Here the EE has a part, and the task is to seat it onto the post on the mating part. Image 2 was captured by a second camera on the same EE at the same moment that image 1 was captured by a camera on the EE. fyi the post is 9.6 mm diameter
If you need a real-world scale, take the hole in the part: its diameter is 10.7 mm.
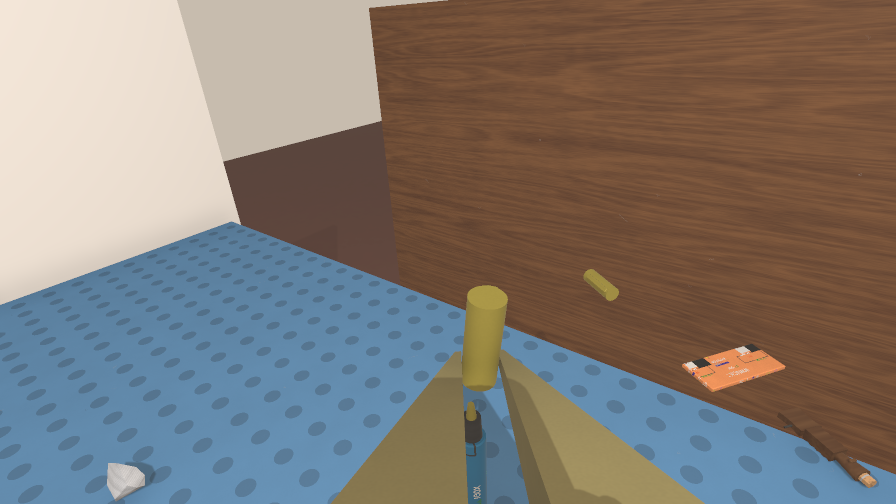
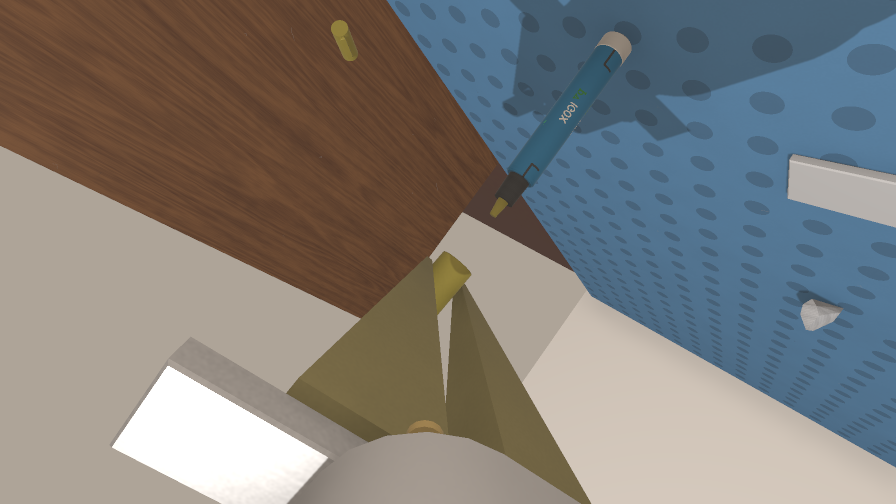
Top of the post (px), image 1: (470, 404)
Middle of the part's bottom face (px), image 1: (478, 378)
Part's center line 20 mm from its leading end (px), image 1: (482, 339)
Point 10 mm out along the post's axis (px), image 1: (470, 386)
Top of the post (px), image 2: (492, 215)
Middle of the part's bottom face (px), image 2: (457, 262)
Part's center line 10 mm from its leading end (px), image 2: (440, 282)
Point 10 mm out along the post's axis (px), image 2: (478, 235)
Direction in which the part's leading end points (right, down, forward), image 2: [0.65, -0.75, 0.14]
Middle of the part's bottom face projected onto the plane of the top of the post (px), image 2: (495, 210)
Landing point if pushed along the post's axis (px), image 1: (479, 423)
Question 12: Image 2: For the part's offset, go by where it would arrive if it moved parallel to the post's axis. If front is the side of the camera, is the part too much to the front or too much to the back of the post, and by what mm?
Too much to the front, 11.2 mm.
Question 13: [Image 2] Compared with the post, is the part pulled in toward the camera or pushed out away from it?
Pulled in
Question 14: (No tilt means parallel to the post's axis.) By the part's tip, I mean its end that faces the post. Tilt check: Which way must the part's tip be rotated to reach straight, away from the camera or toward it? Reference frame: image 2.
The tip must be rotated 4.5° toward the camera.
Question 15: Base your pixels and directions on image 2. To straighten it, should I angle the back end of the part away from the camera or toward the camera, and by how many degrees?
Away from the camera, 4.5 degrees
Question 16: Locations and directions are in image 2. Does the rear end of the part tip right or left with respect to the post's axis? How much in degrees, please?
4.4 degrees left
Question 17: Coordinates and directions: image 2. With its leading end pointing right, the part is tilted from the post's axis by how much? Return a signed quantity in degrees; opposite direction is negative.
4.4
